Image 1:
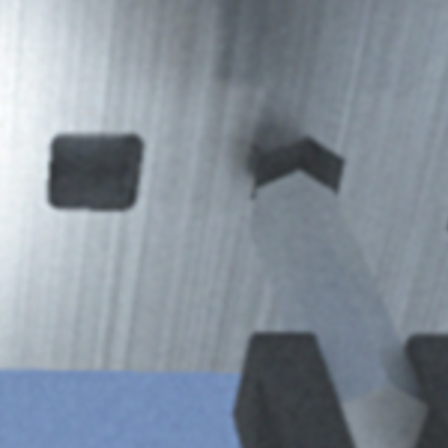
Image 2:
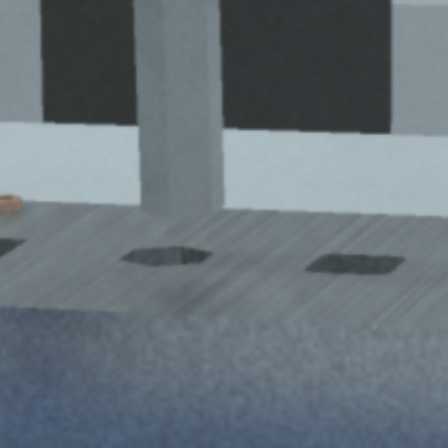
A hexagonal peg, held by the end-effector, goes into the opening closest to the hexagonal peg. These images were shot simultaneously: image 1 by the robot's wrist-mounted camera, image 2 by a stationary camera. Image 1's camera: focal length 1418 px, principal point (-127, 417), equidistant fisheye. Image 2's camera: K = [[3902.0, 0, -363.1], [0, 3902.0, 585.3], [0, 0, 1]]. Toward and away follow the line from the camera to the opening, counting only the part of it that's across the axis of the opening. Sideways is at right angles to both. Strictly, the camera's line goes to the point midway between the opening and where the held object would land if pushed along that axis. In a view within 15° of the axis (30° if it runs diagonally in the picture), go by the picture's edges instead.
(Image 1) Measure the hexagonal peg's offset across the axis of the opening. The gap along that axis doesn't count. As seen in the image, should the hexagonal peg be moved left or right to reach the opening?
Right
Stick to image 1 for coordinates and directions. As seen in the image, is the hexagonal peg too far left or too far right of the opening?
Too far left
